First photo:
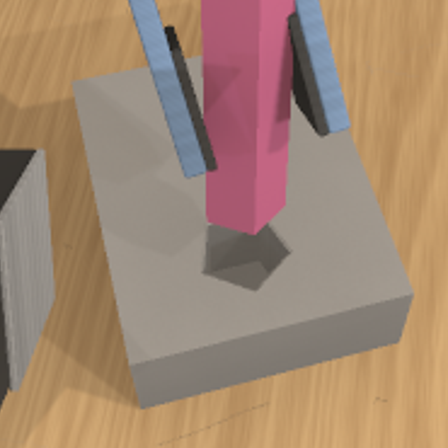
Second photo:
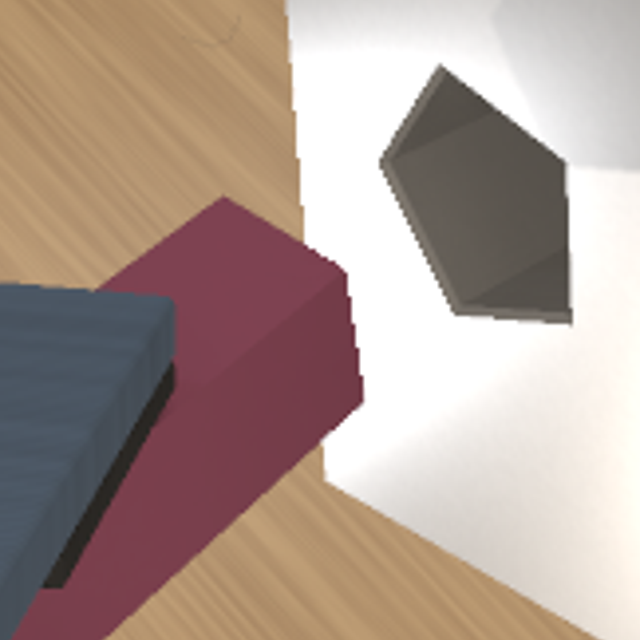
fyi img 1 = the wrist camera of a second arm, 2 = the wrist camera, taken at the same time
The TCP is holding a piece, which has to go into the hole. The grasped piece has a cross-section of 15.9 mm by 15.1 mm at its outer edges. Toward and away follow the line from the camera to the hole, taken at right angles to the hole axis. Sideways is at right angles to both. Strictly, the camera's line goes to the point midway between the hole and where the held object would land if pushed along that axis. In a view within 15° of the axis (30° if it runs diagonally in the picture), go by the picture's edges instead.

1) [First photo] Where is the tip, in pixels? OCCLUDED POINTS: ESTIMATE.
(242, 204)
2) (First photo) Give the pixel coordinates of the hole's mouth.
(243, 248)
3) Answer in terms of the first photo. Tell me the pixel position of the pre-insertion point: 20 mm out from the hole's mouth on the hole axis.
(242, 199)
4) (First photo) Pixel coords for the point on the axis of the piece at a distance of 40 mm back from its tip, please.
(244, 42)
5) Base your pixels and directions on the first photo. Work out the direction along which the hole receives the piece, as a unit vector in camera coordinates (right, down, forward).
[-0.01, 0.58, 0.81]
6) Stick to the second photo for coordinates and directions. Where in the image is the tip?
(272, 310)
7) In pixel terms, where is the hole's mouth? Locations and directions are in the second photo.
(479, 206)
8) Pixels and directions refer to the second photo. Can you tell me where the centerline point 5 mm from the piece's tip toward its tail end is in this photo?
(222, 351)
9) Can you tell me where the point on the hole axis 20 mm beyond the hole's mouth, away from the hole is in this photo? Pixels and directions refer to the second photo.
(258, 321)
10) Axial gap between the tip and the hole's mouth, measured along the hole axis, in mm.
18.6 mm
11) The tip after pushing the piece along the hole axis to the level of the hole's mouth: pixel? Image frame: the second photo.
(475, 204)
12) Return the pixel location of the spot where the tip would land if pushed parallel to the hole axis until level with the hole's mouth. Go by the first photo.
(243, 250)
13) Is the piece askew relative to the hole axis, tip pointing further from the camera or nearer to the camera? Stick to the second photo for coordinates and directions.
further
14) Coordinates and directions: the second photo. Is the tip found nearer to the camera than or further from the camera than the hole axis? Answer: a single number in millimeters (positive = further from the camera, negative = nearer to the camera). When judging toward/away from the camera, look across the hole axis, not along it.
0.3
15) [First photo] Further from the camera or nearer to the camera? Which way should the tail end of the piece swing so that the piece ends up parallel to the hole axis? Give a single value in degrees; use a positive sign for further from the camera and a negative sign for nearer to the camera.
-11
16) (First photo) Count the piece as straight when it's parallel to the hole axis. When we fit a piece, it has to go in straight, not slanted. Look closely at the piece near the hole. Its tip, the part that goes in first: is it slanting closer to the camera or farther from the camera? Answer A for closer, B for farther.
A
